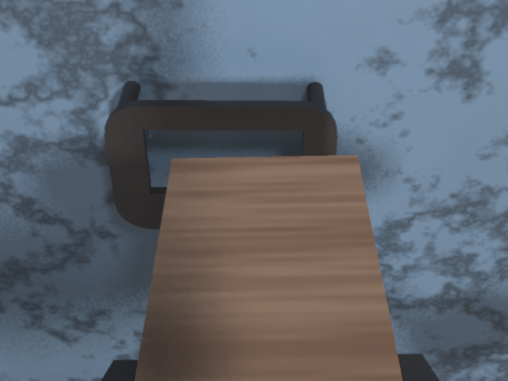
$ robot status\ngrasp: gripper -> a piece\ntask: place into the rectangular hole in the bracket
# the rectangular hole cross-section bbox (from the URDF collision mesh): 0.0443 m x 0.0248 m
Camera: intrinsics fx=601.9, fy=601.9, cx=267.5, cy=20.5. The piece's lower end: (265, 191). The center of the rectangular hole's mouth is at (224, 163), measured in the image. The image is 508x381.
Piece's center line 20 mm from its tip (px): (266, 265)
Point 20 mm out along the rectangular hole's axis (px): (220, 219)
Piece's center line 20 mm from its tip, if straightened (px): (266, 265)
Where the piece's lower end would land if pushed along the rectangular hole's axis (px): (264, 116)
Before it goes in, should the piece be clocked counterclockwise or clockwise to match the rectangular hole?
clockwise
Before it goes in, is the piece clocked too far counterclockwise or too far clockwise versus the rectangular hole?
counterclockwise
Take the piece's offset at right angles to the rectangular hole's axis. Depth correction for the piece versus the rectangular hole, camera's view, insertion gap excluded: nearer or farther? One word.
farther
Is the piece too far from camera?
No
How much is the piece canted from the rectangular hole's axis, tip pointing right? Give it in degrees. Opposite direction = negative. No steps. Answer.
0
